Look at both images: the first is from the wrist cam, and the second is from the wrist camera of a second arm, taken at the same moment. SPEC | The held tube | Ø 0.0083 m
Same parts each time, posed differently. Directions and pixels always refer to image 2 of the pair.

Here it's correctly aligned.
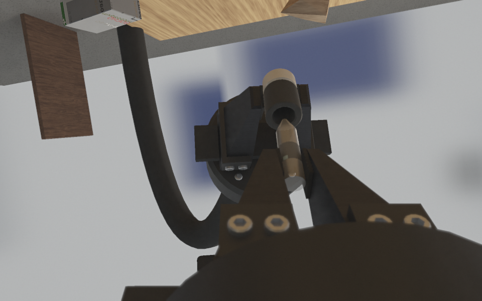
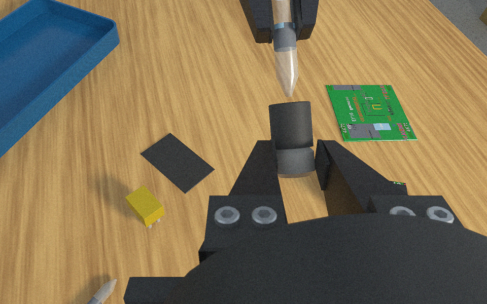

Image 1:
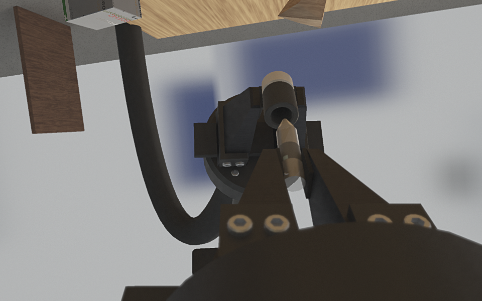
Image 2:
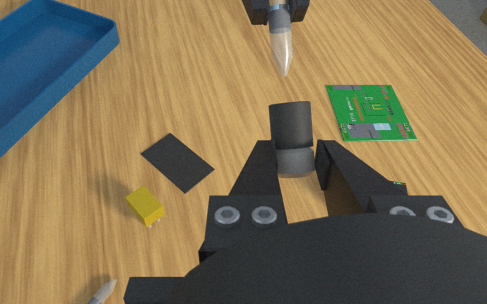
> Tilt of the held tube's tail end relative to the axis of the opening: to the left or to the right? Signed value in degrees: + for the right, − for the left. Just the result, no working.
0

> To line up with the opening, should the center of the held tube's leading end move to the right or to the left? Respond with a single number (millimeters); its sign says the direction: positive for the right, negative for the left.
+1.3

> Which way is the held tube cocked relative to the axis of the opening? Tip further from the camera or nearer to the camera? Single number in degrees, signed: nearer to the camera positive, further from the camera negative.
0
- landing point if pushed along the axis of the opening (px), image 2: (285, 104)
